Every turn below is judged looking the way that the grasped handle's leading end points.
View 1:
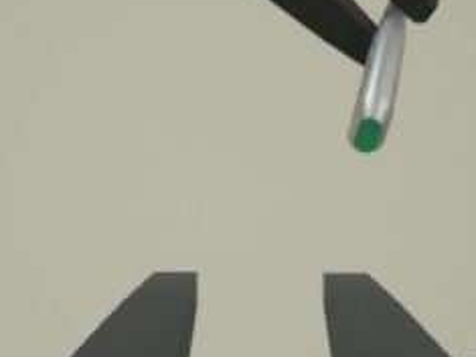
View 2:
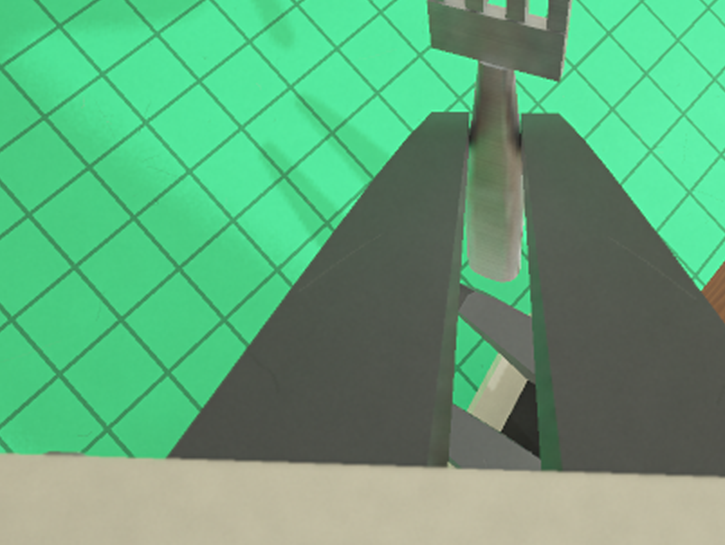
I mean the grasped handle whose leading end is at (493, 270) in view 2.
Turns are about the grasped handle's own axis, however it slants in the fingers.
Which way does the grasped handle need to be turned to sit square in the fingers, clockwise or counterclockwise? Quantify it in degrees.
counterclockwise, 18°

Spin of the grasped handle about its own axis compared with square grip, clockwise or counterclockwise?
clockwise
